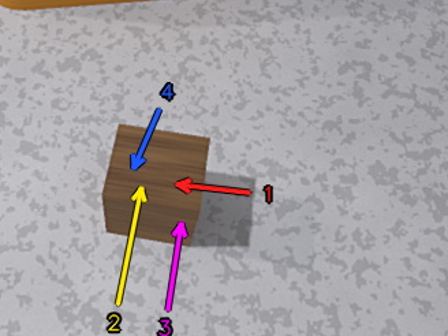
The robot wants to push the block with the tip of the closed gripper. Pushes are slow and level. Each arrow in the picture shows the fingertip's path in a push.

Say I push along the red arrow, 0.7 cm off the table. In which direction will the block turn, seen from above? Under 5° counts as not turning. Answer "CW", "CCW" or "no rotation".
CCW

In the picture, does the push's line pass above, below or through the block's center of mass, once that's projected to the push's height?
Above it

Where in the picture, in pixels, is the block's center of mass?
[155, 187]

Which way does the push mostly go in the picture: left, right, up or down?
left

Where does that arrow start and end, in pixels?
From [248, 192] to [177, 184]
